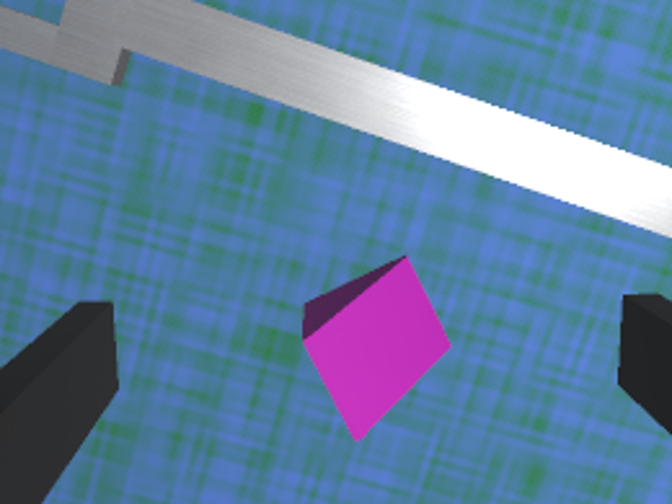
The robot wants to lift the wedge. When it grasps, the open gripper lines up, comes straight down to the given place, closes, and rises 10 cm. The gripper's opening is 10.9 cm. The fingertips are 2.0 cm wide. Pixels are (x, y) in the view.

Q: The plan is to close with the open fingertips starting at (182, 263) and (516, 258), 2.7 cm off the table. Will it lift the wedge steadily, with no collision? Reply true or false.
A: false
